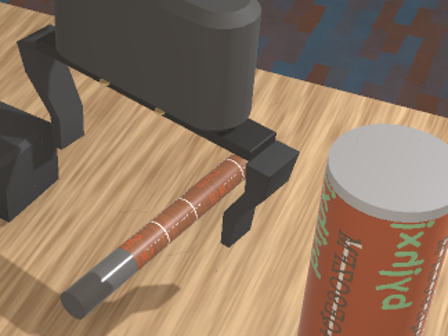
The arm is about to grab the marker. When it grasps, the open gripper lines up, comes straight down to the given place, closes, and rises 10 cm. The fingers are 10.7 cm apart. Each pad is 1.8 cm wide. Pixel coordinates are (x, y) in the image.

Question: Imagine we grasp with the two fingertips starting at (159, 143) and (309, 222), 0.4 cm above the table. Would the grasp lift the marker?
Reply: Yes.
